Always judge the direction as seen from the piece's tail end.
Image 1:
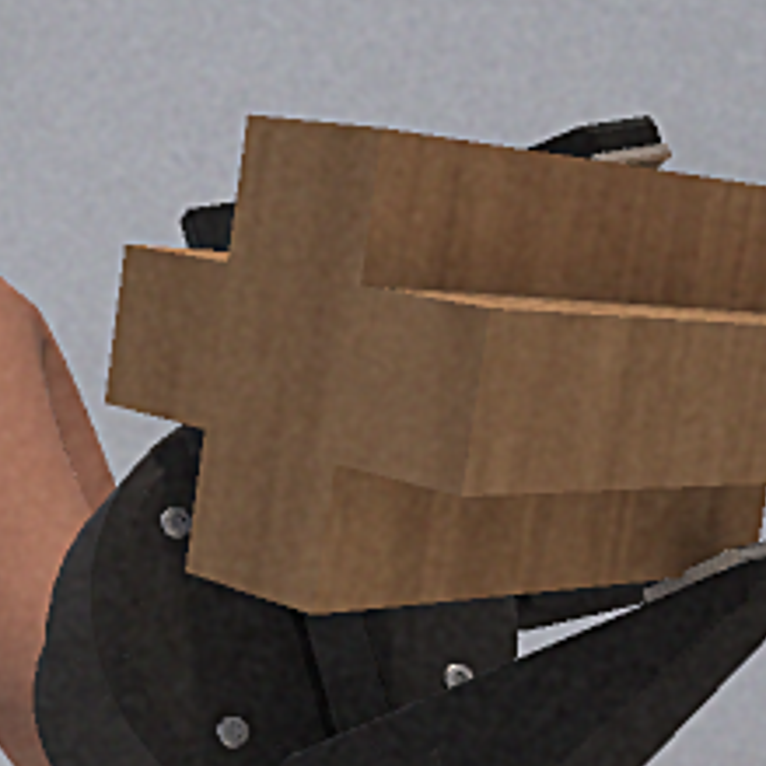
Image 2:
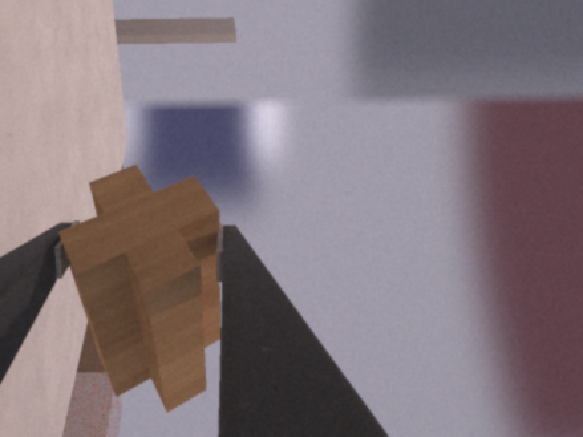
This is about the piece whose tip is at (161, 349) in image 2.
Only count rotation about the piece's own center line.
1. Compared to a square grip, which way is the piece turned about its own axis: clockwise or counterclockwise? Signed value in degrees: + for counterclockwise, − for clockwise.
31

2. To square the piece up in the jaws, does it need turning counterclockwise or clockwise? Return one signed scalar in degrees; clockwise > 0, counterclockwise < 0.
31
